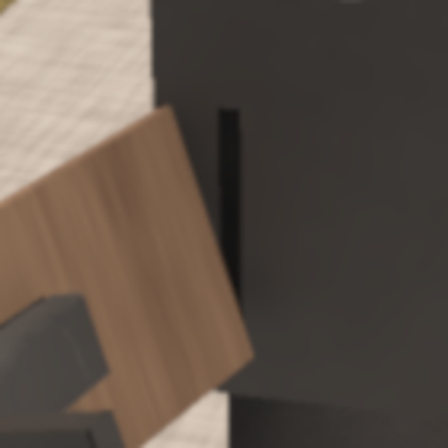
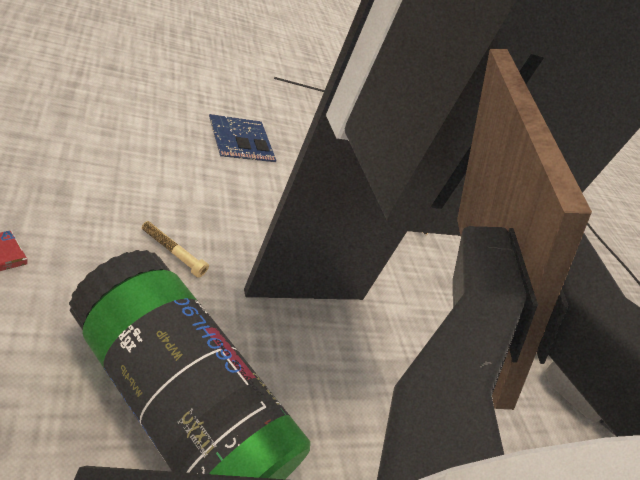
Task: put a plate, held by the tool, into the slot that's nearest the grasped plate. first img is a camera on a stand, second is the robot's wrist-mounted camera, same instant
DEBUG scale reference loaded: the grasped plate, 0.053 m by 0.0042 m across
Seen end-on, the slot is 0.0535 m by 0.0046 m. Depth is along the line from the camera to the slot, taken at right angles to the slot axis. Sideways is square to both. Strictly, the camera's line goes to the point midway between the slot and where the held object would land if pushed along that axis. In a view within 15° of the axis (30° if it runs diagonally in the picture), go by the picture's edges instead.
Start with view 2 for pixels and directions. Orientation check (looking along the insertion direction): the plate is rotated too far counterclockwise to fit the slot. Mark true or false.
True
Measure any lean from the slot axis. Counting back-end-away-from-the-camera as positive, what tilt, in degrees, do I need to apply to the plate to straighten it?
18.1 degrees
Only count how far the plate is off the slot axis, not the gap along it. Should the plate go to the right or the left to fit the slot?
It should go to the right.
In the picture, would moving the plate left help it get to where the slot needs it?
No
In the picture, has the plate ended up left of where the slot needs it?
Yes
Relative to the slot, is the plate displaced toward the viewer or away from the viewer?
Toward the viewer
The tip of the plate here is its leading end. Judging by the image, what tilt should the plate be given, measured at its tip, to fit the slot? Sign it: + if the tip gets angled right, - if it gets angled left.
-9.6°
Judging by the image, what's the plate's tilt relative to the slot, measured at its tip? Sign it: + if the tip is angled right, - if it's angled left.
9.6°
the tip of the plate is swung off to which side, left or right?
right
